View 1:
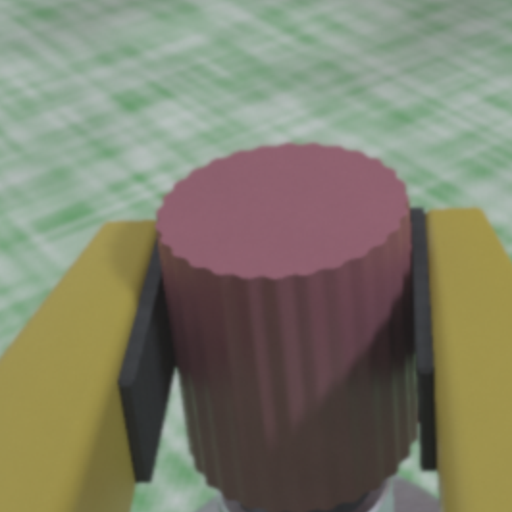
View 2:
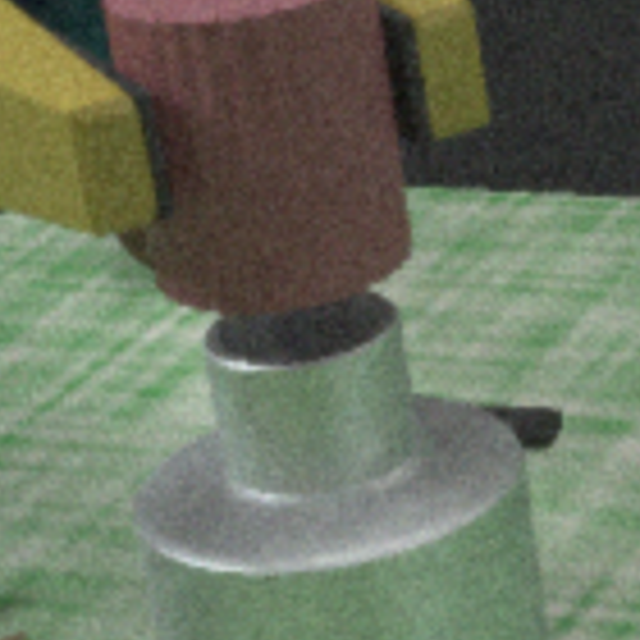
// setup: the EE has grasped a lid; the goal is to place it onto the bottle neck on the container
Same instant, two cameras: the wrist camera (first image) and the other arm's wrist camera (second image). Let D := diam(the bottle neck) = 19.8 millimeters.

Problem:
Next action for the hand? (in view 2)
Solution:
It's lined up and straight, so push it straight on.
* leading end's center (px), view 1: [304, 427]
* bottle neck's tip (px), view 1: [304, 474]
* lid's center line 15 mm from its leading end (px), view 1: [293, 316]
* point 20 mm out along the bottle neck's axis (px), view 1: [291, 331]
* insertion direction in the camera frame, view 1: [0.03, 0.90, 0.43]
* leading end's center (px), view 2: [284, 262]
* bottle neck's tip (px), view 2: [300, 325]
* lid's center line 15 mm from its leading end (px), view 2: [260, 117]
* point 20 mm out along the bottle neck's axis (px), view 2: [266, 134]
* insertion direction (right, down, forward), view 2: [0.11, 0.88, 0.45]
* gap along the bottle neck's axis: 7 mm
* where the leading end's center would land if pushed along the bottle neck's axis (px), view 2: [295, 326]
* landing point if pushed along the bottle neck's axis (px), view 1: [308, 473]
